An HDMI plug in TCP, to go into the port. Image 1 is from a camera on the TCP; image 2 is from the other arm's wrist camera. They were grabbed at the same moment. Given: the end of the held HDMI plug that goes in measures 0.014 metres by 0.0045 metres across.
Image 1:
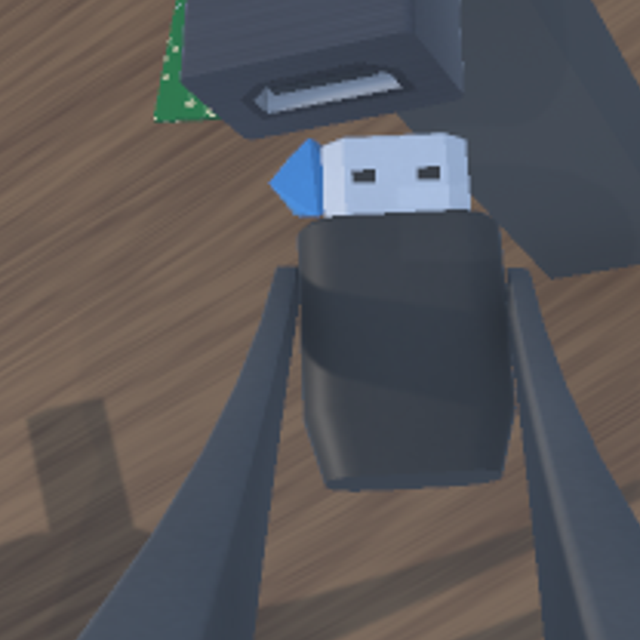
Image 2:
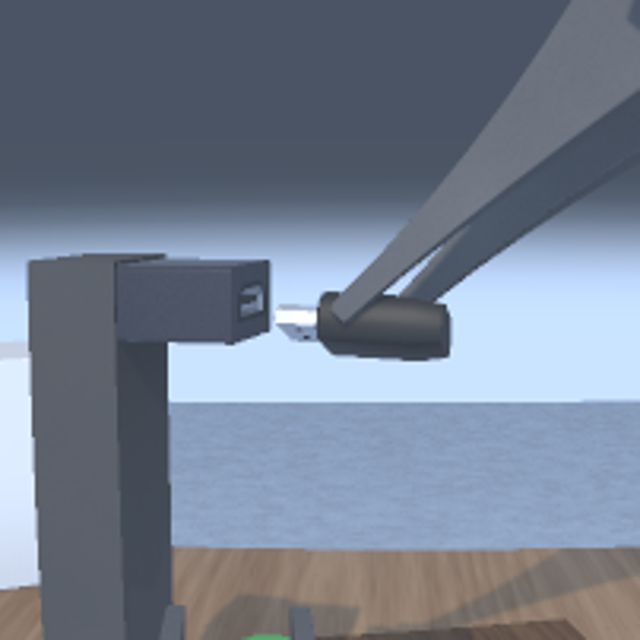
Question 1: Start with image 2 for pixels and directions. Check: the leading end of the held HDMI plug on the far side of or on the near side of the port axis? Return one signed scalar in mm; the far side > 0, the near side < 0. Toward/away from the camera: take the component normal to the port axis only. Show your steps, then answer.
Image 2: tip at (283, 321), port at (252, 300)
Image 1: tip at (393, 143), port at (322, 89)
Let g be the gap along the axis, d the offset away from image 2's camera, and s the offset downward in image 2
s ≈ 4.0 mm
In image 2 it looks 6.5 mm out along the axis: 0.95 g + 0.32 d = 6.5
In image 1 it looks 6.9 mm across the axis (right is positive): 0.95 d + 0.32 s = 6.9
Solving: g = 4.8 mm, d = 5.9 mm
Answer: 5.9
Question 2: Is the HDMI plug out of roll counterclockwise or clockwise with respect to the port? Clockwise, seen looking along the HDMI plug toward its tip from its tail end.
clockwise
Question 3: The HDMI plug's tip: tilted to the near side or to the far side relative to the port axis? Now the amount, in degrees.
near side, 2 degrees
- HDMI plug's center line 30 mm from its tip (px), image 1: (411, 445)
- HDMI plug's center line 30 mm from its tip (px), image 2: (430, 330)
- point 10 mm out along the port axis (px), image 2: (300, 301)
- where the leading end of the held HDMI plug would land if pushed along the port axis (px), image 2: (260, 320)
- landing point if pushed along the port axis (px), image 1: (392, 99)
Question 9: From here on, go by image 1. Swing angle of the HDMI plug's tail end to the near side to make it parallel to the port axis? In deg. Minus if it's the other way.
2
